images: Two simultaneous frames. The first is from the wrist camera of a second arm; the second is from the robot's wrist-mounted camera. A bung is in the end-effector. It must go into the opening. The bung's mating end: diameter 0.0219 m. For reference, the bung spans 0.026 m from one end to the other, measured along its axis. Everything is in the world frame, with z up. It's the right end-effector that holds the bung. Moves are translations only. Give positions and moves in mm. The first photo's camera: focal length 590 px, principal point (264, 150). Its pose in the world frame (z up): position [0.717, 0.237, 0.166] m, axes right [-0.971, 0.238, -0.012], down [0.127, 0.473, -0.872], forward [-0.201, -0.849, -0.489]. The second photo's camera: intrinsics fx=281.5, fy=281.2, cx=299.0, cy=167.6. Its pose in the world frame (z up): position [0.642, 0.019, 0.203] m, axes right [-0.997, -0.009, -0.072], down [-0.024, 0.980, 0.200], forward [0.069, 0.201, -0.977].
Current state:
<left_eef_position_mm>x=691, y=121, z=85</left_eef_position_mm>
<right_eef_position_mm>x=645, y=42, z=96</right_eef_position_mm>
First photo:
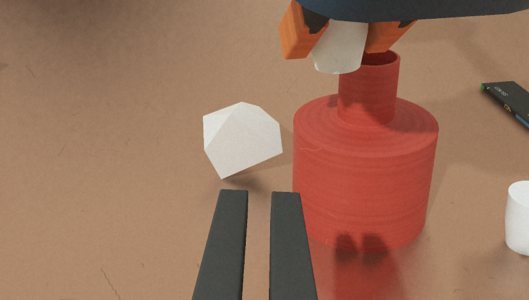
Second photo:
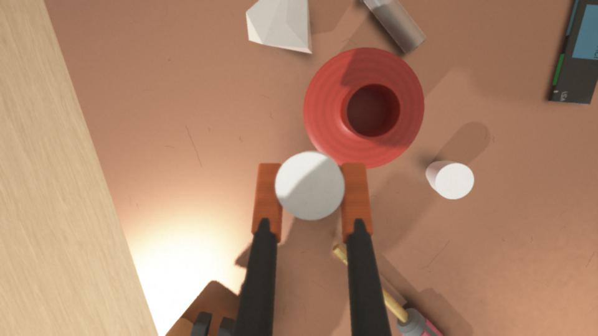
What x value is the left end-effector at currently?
691
